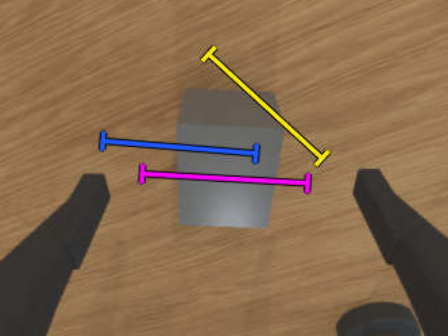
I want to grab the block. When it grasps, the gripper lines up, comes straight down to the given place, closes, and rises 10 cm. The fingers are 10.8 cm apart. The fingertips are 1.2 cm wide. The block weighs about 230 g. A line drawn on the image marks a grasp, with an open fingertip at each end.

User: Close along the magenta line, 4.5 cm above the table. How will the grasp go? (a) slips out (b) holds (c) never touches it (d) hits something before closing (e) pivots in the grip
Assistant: b
